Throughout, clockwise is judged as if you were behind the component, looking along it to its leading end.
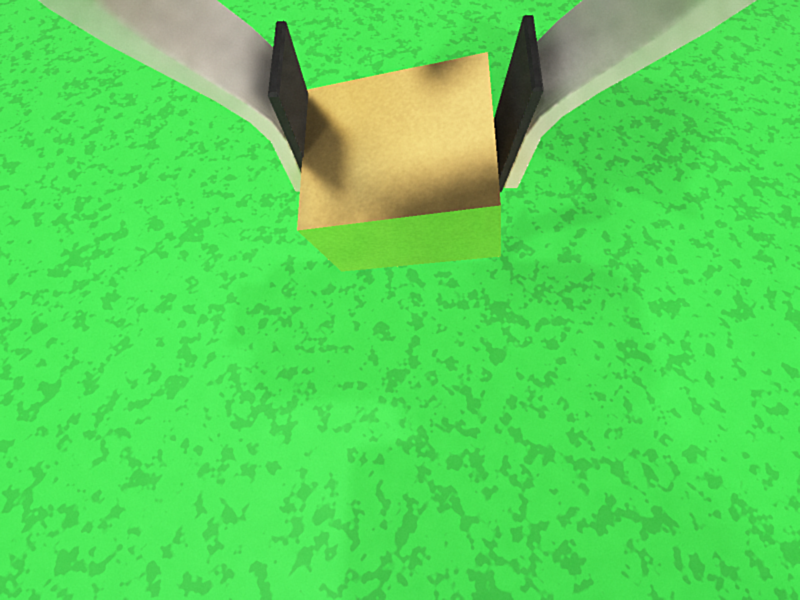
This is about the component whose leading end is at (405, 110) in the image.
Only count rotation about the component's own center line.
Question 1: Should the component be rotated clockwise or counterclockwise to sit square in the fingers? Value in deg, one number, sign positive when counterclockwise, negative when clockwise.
-12.5

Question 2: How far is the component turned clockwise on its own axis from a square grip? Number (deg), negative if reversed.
-12.5
